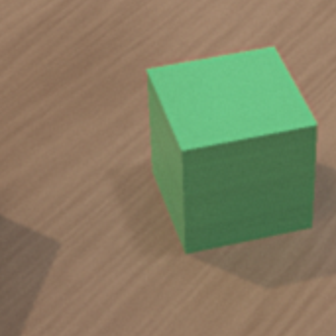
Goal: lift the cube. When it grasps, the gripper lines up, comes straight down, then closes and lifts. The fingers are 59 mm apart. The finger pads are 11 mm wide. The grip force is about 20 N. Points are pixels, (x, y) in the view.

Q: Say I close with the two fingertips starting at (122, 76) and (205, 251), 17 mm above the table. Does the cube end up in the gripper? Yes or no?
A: Yes
